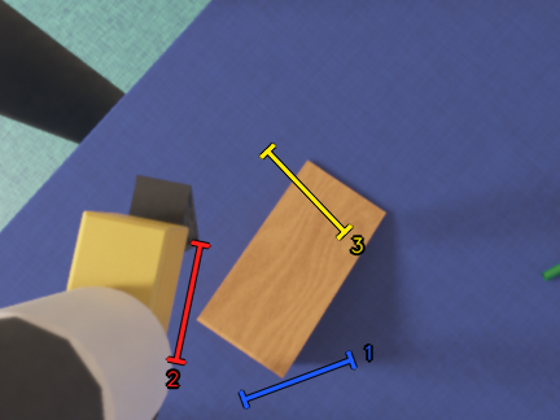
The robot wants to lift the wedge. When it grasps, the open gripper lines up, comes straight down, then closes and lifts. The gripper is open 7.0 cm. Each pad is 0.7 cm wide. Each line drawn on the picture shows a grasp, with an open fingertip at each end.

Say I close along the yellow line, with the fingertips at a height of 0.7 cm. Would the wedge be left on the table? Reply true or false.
true
